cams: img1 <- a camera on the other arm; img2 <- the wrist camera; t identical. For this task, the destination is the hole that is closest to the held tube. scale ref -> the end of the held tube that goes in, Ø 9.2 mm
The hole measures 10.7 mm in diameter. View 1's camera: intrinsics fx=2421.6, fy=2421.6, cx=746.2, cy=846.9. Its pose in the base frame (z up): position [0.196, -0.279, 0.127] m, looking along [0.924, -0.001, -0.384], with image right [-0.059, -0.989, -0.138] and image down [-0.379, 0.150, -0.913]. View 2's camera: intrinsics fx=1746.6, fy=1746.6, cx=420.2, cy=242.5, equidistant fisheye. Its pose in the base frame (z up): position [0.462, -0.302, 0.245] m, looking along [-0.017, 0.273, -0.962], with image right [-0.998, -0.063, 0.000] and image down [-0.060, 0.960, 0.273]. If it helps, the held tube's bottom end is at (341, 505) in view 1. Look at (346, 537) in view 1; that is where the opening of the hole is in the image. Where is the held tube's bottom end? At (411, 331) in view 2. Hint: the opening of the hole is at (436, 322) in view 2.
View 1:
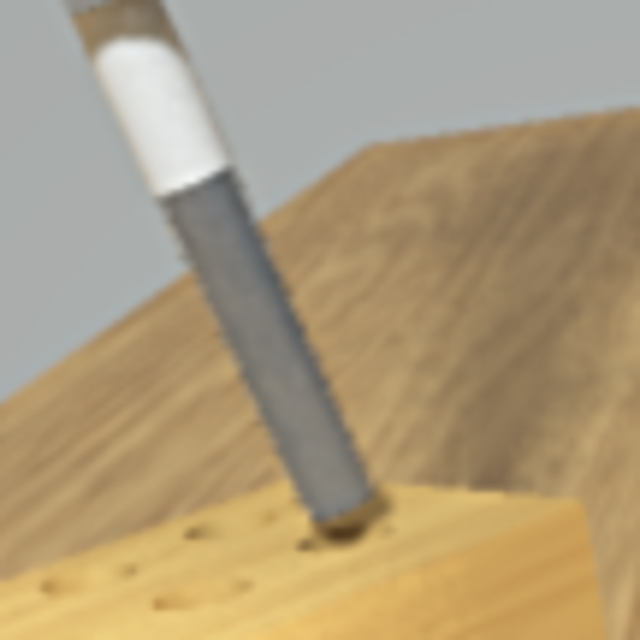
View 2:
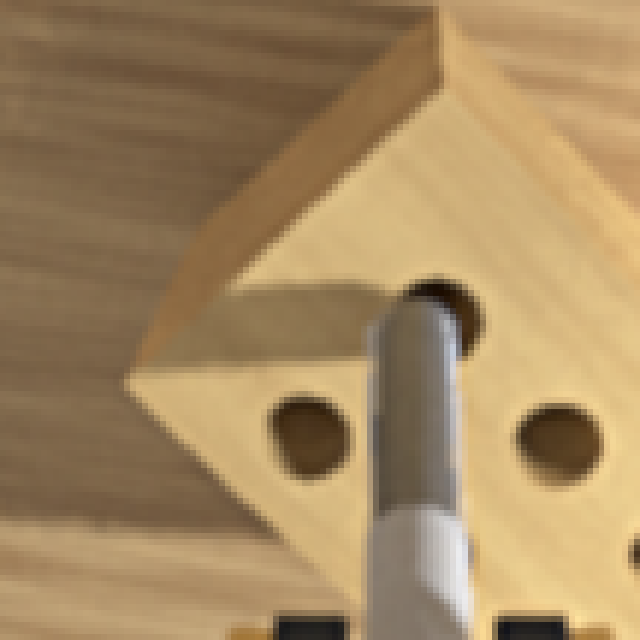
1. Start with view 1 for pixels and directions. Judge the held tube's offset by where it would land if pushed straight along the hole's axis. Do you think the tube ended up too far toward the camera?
No
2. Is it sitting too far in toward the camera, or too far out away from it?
Too far out away from it
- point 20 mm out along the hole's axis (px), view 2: (438, 386)
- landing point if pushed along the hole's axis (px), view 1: (347, 531)
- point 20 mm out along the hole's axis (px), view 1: (308, 357)
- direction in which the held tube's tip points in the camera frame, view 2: [-0.01, -0.47, 0.88]
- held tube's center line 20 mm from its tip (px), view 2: (413, 436)
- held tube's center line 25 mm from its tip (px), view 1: (244, 291)
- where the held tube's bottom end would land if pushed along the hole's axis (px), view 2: (412, 322)
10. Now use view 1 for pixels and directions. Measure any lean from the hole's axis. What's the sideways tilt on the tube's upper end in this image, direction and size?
Left, 12°
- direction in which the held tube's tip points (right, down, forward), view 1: [0.34, 0.85, 0.40]
